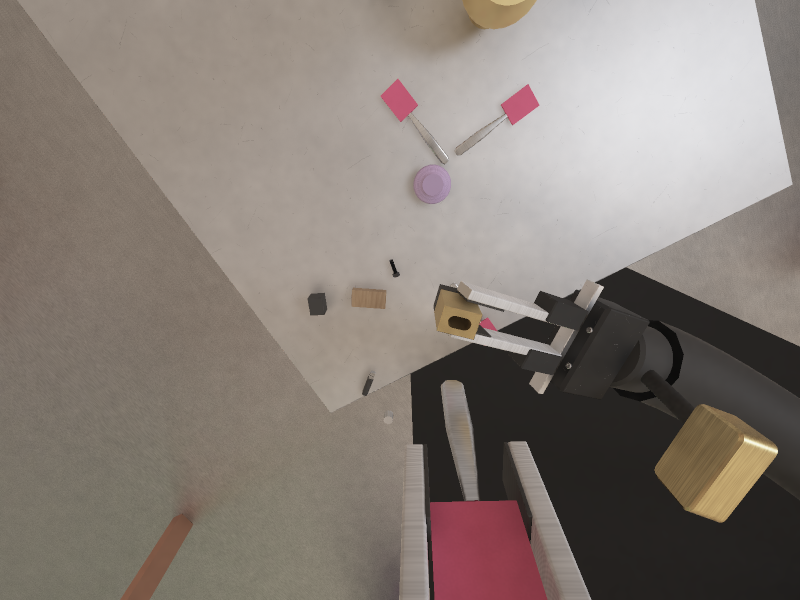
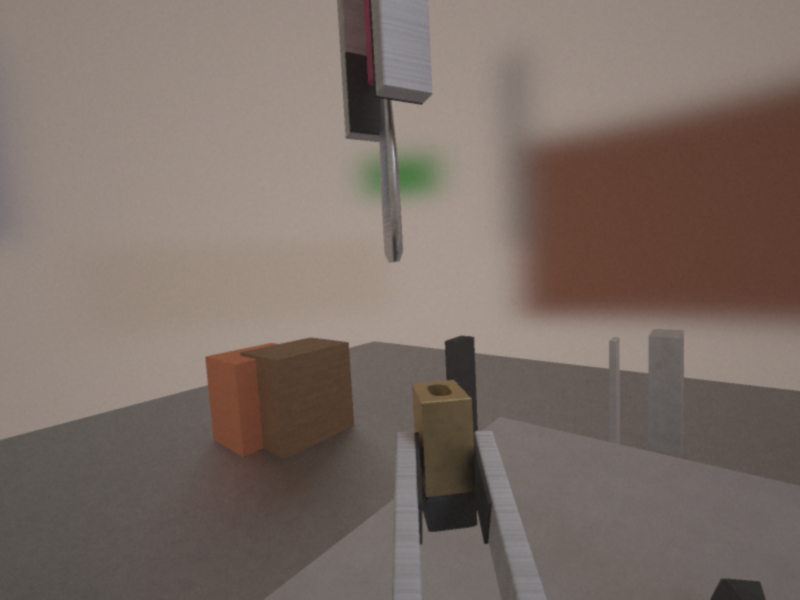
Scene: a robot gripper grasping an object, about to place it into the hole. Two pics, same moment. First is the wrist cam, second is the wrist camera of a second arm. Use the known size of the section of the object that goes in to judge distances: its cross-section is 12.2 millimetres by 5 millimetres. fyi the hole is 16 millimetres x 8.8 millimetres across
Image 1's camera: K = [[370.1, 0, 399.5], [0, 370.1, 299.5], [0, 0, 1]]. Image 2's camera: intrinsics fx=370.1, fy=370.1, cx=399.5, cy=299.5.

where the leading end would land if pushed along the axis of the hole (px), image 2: (401, 388)
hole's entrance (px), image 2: (439, 390)
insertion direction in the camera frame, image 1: [0.04, -0.33, 0.94]
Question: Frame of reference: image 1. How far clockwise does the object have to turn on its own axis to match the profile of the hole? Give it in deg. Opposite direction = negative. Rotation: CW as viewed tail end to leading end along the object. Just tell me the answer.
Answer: +18
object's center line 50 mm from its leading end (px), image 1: (462, 446)
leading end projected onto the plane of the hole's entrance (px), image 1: (444, 340)
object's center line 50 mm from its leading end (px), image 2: (387, 138)
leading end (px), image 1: (451, 382)
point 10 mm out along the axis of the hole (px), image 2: (438, 365)
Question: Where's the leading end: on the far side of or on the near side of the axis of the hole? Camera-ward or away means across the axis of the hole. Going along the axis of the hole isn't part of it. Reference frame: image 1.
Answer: far side
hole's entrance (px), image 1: (459, 323)
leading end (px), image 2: (394, 262)
